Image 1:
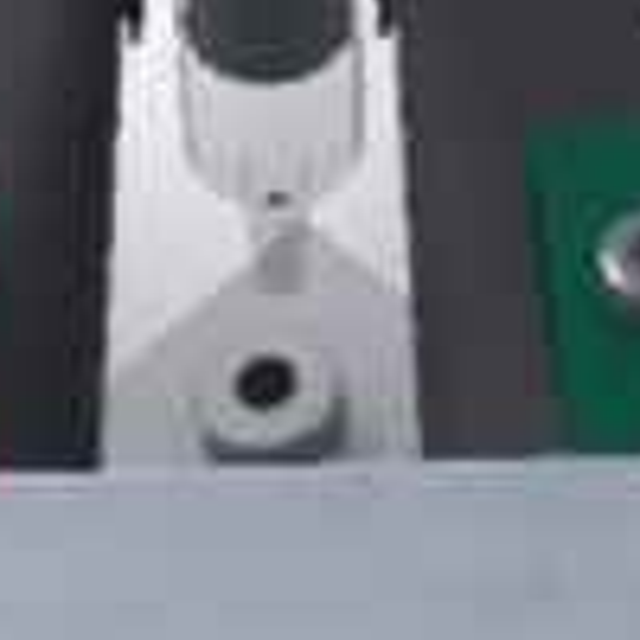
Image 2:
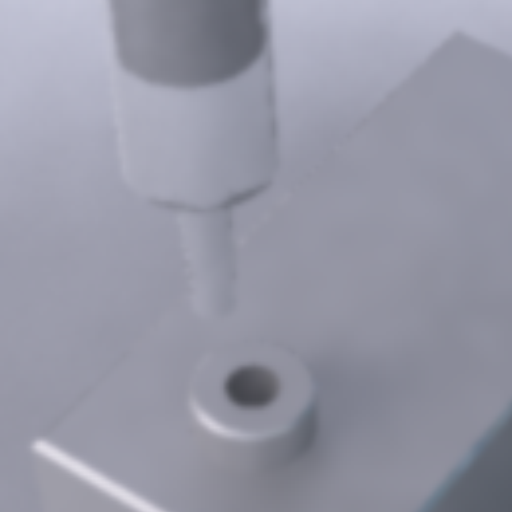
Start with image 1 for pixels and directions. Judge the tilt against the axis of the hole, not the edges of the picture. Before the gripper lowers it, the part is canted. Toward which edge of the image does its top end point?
Right
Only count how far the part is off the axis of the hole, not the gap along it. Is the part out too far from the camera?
Yes
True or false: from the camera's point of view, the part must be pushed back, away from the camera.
False
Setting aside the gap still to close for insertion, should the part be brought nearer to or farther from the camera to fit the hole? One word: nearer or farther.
nearer
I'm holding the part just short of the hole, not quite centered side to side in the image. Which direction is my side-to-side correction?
Leftward.
